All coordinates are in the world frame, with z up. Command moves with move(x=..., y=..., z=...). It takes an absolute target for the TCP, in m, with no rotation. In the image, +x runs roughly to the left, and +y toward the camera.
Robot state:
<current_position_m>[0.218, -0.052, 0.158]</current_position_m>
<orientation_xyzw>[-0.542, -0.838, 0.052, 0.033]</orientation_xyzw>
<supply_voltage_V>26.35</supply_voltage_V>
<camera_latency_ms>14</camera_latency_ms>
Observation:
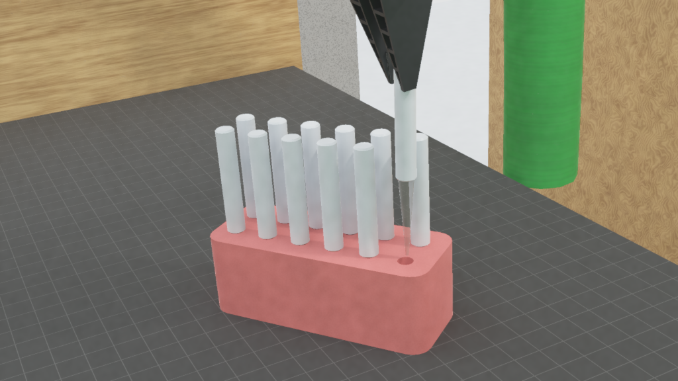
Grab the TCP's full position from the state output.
[0.218, -0.052, 0.158]

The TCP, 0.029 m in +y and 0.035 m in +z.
move(x=0.218, y=-0.023, z=0.193)
